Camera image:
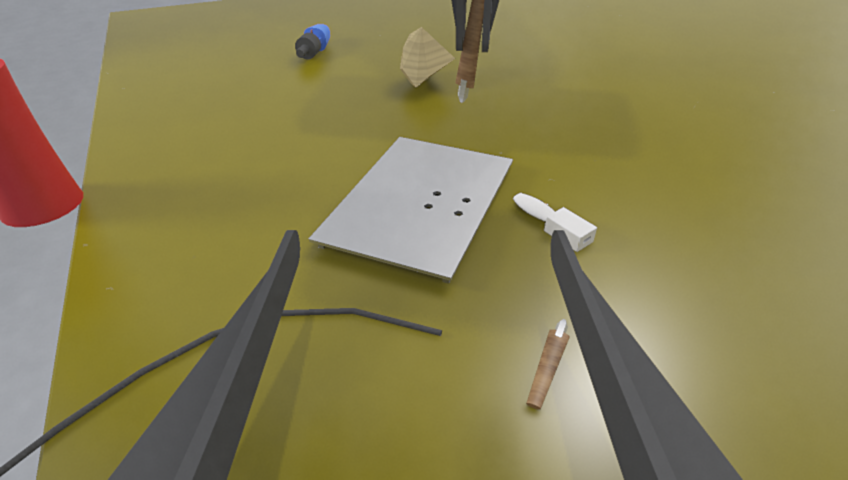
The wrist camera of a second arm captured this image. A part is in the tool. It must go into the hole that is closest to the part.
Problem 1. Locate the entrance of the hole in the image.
(458,213)
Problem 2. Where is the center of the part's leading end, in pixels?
(461,101)
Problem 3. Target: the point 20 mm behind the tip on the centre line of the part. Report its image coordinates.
(469,56)
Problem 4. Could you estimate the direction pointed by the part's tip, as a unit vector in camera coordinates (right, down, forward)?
[-0.10, 0.71, 0.70]
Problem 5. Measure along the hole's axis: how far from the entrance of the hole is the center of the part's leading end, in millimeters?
58.6 mm
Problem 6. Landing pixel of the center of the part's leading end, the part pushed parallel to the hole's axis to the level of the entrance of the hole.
(456,212)
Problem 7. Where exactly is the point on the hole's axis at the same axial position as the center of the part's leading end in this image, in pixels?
(463,102)
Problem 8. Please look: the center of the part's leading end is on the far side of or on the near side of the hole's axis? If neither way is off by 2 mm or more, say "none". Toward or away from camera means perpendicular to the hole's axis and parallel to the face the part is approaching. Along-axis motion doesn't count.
none
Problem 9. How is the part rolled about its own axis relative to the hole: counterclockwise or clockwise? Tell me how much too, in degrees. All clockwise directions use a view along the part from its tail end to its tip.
Can't tell exactly from this view: somewhere between 14.0° clockwise and 29.0° counterclockwise. A closer look or another angle would help.
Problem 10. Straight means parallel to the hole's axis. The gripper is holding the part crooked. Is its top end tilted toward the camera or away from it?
toward
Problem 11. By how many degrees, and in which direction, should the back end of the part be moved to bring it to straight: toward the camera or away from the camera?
4.2°, away from the camera
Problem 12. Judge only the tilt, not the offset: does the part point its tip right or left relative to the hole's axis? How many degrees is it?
left, 6.3°
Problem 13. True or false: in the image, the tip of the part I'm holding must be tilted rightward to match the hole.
True
